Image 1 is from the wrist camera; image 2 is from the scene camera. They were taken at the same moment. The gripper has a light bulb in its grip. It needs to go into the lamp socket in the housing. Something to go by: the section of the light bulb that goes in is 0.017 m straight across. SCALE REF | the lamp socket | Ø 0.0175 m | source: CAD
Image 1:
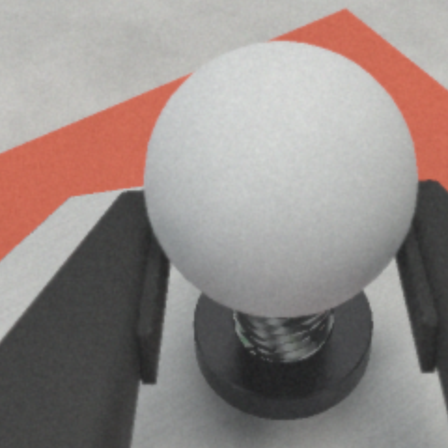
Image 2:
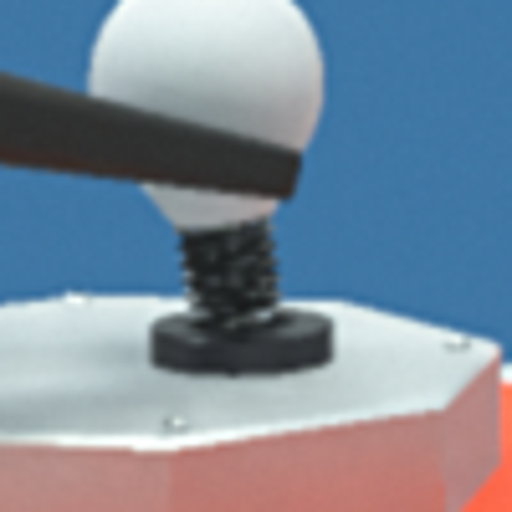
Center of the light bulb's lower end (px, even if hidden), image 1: (283, 319)
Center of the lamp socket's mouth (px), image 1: (283, 317)
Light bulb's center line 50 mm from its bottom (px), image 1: (280, 125)
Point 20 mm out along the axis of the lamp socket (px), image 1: (285, 241)
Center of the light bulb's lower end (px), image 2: (235, 317)
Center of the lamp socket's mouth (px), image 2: (242, 322)
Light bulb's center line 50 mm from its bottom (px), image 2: (198, 15)
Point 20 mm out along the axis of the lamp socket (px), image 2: (239, 201)
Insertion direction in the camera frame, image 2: [0.02, 0.99, 0.12]
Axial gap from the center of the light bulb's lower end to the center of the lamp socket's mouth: 1 mm
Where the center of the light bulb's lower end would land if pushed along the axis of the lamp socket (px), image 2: (235, 322)
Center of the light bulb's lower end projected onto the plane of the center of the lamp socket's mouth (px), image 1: (283, 323)

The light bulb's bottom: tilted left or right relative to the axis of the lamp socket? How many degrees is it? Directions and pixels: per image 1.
Right, 1°

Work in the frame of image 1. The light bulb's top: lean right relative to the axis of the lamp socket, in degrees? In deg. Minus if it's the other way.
-1

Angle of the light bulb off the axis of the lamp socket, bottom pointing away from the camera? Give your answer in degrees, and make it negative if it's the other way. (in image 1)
6

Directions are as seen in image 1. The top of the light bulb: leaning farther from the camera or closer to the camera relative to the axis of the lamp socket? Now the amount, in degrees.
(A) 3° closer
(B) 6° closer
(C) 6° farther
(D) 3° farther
B

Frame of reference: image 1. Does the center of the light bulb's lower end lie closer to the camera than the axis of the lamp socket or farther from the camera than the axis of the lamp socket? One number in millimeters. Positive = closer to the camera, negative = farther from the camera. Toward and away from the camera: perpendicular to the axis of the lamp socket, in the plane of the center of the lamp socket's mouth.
1

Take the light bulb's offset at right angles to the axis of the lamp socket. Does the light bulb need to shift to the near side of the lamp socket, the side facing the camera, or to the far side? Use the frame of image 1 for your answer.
far

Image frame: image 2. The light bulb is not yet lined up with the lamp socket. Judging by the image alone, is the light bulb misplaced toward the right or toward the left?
Toward the left

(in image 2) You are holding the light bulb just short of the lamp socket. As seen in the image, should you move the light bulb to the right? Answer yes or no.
Yes
